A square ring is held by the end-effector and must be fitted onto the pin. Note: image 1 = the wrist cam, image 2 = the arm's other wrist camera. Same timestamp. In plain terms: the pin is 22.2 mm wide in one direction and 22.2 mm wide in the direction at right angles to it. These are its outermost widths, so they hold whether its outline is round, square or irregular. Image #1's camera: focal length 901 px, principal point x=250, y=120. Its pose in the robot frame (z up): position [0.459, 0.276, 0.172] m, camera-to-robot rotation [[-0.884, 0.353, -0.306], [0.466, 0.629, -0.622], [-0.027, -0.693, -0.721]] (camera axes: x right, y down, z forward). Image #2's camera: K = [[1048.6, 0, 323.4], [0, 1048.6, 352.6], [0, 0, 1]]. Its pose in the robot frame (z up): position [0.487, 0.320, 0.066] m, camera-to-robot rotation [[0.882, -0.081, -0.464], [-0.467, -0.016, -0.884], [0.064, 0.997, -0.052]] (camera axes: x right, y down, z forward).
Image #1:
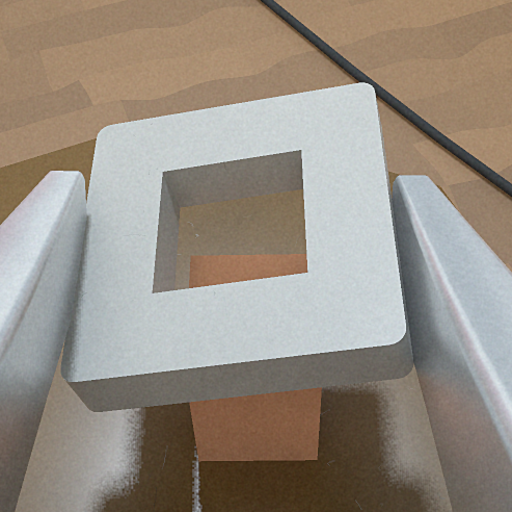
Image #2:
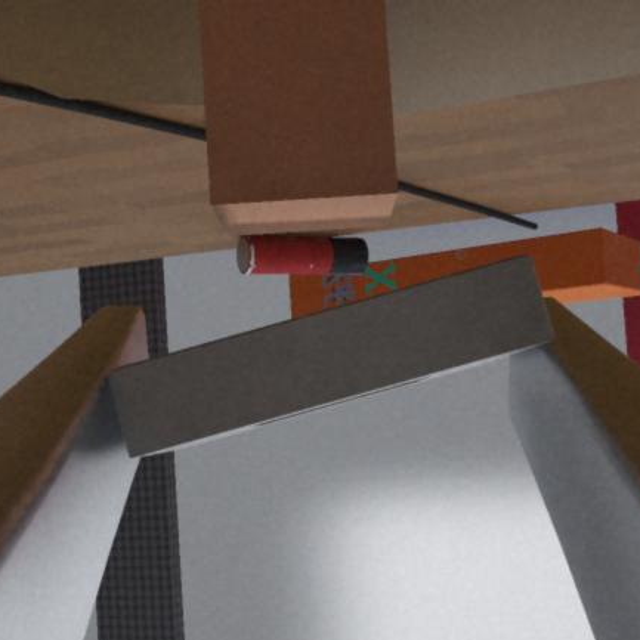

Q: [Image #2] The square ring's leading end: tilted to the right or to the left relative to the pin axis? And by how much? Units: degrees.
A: 12 degrees left
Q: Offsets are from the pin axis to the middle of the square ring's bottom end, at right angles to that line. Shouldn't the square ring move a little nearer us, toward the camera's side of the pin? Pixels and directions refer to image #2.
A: Yes
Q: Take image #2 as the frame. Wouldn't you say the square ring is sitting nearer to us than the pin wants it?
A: No
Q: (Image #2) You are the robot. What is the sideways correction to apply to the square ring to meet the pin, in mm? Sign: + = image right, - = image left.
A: -0.9 mm
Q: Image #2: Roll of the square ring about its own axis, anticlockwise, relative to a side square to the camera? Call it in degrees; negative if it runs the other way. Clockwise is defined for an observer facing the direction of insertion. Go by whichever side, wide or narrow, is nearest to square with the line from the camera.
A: -1
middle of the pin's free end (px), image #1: x=253, y=309
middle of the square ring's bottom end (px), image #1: x=245, y=254
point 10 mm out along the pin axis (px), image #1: x=251, y=275
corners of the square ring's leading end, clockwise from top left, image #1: x=117, y=162, x=381, y=120, x=416, y=377, x=83, y=414
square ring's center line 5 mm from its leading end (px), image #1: x=237, y=236
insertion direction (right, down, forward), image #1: [0.03, 0.69, 0.72]
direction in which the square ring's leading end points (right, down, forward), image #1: [0.23, 0.67, 0.71]
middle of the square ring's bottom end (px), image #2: x=320, y=329
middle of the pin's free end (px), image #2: x=305, y=216
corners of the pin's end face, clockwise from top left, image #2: x=210, y=205, x=398, y=193, x=387, y=225, x=227, y=236
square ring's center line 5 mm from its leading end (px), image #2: x=330, y=367
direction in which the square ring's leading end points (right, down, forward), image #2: [-0.27, -0.96, 0.06]
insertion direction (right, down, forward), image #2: [-0.06, -1.00, 0.05]
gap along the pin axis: 14.6 mm
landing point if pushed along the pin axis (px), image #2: x=312, y=217
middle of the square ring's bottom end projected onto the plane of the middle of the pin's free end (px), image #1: x=248, y=305
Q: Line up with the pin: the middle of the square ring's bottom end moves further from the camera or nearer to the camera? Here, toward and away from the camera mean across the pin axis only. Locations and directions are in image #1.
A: nearer
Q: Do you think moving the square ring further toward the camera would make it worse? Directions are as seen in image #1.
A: No
